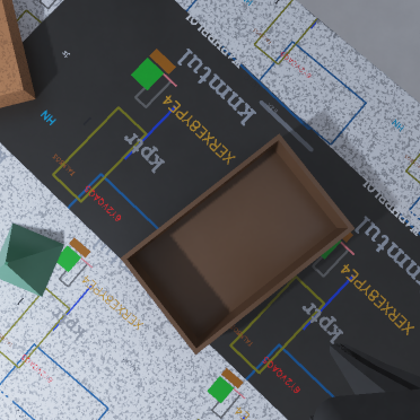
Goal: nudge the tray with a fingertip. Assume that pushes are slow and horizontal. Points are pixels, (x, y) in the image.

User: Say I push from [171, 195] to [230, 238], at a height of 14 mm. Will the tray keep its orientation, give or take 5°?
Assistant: Yes.
